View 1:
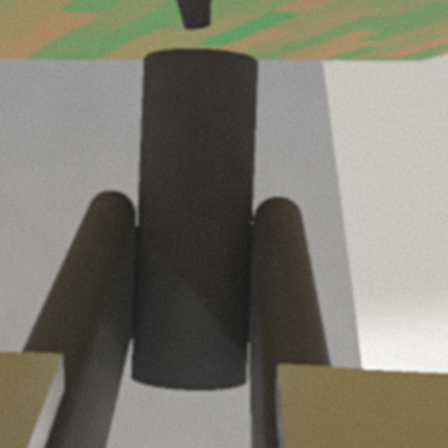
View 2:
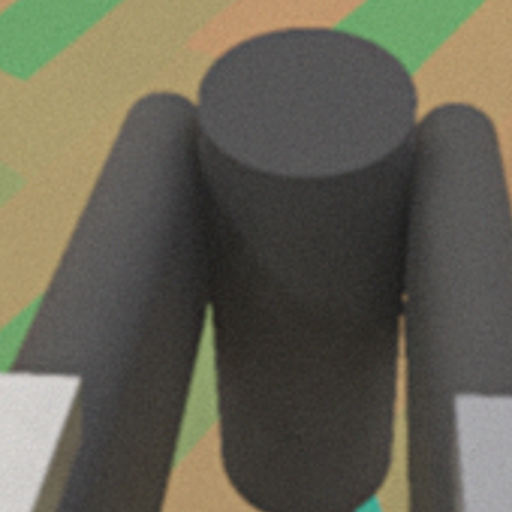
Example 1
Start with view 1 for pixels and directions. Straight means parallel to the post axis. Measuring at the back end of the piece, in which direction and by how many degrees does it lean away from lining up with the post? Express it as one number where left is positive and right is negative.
+9°
